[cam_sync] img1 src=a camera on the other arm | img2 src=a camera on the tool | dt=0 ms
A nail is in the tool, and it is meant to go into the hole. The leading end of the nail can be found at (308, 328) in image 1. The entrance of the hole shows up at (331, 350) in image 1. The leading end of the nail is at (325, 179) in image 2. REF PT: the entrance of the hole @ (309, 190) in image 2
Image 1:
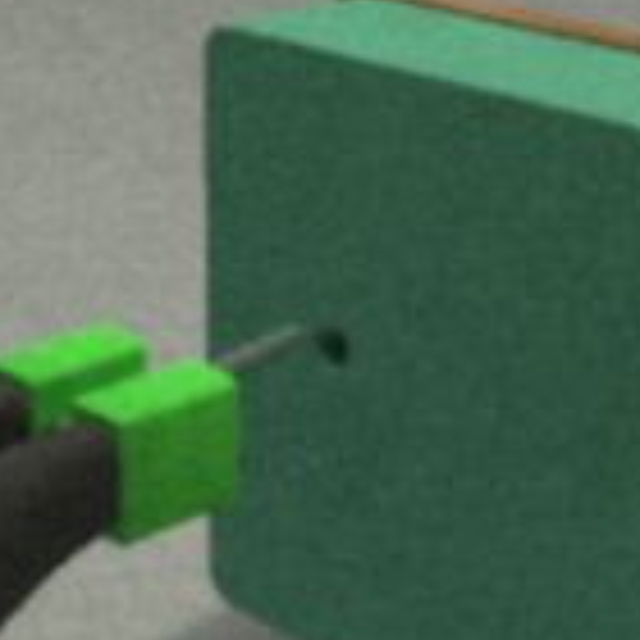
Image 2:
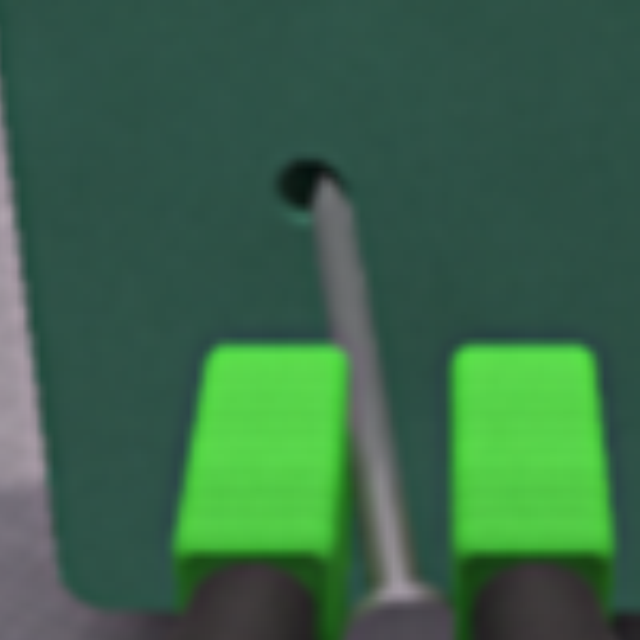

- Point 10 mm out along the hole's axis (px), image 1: (281, 368)
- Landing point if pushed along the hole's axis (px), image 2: (329, 136)
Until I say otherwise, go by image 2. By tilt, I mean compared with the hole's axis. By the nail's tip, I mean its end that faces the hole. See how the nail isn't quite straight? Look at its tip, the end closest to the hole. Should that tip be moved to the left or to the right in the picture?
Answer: Right
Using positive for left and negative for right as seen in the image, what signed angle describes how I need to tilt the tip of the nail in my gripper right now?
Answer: -9°
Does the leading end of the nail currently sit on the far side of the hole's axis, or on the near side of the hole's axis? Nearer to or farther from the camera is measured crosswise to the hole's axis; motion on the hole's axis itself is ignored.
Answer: Near side
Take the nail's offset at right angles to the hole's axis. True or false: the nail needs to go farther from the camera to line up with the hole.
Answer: True
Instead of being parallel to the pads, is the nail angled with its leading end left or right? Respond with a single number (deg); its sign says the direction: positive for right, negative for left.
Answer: -9
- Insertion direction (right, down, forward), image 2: [0.00, -0.44, 0.90]
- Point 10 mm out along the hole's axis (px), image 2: (301, 256)
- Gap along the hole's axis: 0.68 cm
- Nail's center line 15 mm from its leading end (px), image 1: (242, 362)
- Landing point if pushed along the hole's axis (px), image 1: (342, 316)
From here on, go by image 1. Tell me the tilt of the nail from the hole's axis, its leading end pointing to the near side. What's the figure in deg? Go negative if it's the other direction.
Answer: -7
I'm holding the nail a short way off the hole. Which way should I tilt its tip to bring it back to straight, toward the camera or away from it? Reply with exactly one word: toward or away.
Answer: toward
